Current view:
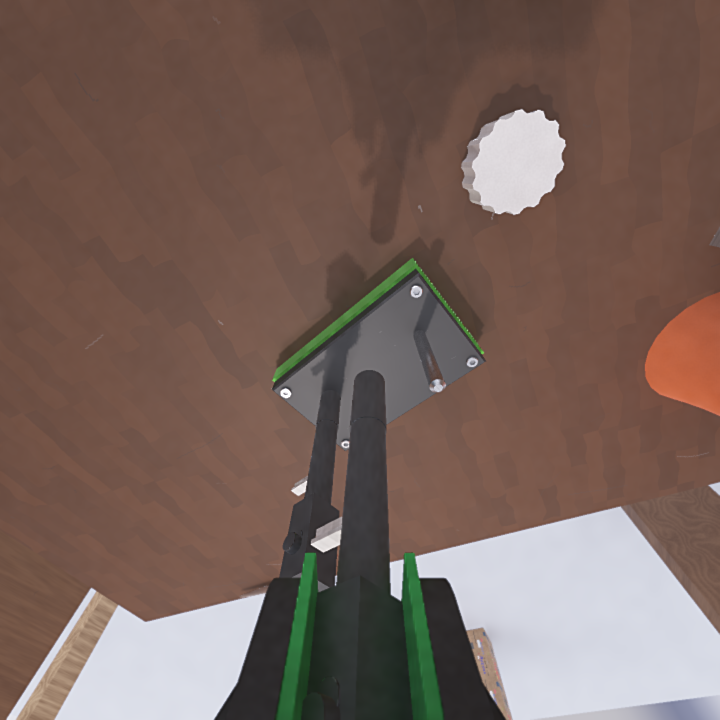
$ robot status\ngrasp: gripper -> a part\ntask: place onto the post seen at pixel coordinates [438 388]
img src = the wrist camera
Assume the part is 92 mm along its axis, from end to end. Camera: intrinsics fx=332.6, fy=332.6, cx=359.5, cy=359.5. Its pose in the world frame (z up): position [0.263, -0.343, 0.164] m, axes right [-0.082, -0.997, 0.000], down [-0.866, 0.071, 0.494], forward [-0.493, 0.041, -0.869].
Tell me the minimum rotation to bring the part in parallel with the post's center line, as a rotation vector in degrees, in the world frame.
[3, 2, 0]
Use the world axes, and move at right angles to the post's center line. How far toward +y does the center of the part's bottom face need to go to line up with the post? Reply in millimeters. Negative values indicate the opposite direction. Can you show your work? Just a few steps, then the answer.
Move to the right ≈ 23.0 mm, along [0.15, -0.99, 0.00]
Move further from the camera ≈ 9.4 mm, along [-0.99, -0.15, 0.00]
y: 23.0 × -0.99 + 9.4 × -0.15 = -24.2 mm
Answer: -24.2
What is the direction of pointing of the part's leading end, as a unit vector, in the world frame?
[0.03, -0.04, -1.00]
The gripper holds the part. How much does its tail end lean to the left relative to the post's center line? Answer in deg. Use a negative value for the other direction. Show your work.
Leading end at (369, 382)
50 mm back along its center line: (365, 516)
If it were straight, that would be at (375, 511)
The difference has a component of 11.3 px to the left
At about 4.6 px/mm, that's 11.3 / 4.6 = 2.5 mm
Its tail end leans asin(2.5 / 50) = 3° that way, so its leading end points to the right
Answer: 3
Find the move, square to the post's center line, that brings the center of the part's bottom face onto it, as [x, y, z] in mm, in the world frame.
[-5.8, -24.2, 0.0]
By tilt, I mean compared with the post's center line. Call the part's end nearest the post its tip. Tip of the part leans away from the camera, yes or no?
No
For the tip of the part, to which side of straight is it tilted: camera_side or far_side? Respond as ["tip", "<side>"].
["tip", "camera_side"]
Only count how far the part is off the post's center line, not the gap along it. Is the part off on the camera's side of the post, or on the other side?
the camera's side
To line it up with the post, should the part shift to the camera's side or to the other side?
the other side
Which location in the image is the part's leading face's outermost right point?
(384, 379)
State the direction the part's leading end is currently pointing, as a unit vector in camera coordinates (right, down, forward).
[0.04, -0.53, 0.85]
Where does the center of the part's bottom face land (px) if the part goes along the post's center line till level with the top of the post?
(369, 379)
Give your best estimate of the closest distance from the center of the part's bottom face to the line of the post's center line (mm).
24.9 mm
